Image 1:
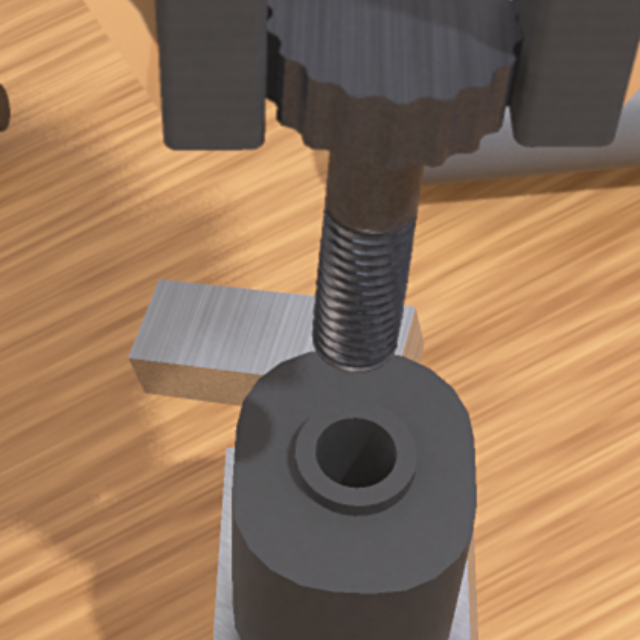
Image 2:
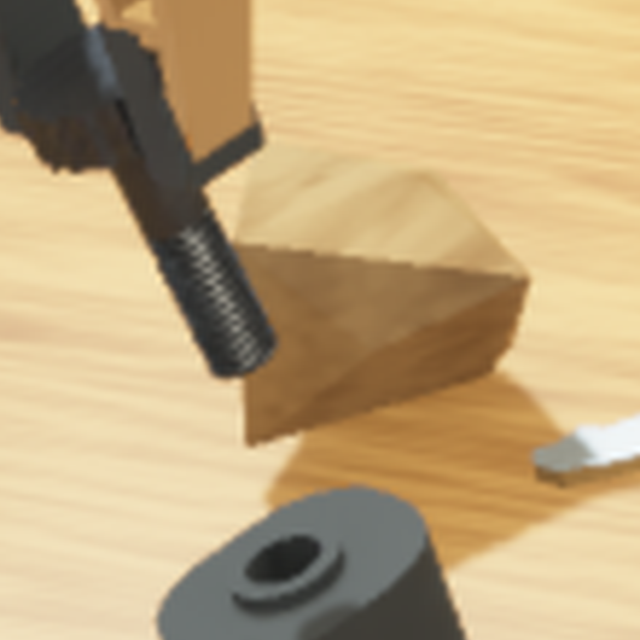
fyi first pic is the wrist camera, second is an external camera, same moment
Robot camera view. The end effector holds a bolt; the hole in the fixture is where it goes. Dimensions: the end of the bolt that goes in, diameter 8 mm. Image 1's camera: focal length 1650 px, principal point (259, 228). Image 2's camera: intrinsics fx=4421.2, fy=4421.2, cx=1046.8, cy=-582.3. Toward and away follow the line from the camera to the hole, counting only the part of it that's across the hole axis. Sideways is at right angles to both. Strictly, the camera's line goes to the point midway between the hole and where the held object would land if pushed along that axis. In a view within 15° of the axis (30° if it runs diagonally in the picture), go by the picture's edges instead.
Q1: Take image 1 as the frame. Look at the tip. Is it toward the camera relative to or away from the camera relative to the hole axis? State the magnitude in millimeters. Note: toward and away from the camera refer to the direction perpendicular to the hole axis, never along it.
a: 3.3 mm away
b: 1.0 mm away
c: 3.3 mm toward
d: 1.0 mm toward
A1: c

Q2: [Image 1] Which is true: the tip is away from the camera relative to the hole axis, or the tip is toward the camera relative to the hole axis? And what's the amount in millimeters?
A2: 3.3 mm toward

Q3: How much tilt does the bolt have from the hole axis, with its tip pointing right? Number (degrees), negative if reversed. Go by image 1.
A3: -1

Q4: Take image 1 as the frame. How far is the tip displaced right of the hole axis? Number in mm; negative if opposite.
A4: -1.2

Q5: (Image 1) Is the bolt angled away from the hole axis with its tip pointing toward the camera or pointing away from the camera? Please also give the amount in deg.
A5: 5° toward

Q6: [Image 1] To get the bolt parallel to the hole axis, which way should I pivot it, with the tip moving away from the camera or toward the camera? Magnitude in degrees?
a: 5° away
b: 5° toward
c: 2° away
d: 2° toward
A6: a

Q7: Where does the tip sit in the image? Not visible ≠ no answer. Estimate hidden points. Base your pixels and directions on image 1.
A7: (354, 341)

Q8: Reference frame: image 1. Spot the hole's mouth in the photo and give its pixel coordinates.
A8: (356, 452)

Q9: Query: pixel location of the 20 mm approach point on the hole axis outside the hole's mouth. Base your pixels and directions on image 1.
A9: (368, 339)

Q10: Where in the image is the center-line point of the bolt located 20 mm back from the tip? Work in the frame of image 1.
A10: (373, 183)

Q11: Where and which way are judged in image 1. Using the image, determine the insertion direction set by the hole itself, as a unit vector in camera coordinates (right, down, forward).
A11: [-0.01, 0.63, 0.77]

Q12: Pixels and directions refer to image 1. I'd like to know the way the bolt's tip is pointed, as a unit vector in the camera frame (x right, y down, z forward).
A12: [-0.04, 0.69, 0.72]

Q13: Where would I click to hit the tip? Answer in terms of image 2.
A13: (244, 357)

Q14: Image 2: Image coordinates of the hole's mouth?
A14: (283, 560)

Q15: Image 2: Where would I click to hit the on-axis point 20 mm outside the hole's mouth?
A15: (223, 403)

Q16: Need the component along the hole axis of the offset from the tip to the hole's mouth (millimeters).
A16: 24.1

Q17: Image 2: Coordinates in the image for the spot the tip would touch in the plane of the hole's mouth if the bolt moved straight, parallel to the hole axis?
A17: (315, 546)

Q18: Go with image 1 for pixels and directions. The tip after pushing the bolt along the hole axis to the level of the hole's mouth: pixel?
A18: (341, 479)
